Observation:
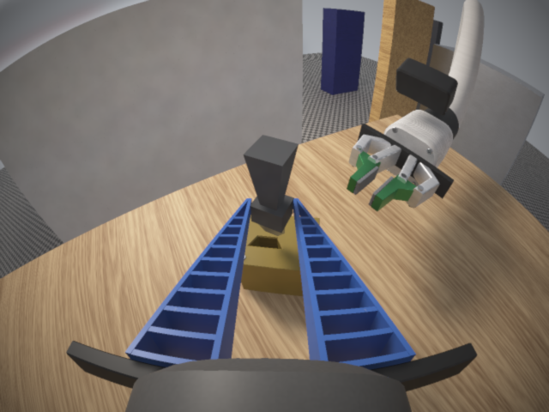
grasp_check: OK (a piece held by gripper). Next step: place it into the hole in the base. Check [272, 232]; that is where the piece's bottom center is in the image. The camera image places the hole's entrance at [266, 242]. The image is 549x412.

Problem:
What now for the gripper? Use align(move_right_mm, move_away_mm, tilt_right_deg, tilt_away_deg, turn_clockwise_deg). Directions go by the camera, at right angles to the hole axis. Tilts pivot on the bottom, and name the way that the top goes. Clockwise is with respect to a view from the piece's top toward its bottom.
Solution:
align(-5.1, -0.3, -2, 2, -17)
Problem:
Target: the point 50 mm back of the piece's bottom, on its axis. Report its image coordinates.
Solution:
[271, 179]
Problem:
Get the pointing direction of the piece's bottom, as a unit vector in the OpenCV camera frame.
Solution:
[0.00, 0.67, 0.75]
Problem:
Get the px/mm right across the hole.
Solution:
1.3
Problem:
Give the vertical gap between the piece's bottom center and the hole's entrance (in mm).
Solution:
11 mm
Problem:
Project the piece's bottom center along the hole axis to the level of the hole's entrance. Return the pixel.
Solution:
[273, 240]
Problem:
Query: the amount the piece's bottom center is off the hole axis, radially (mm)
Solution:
5 mm
